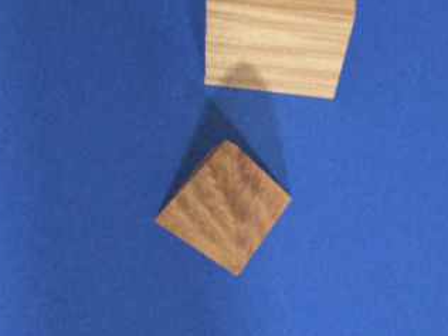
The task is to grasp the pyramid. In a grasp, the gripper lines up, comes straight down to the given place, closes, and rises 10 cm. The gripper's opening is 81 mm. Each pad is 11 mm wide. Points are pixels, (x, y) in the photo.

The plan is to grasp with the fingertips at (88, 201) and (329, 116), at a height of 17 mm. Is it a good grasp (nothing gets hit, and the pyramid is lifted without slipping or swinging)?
No.
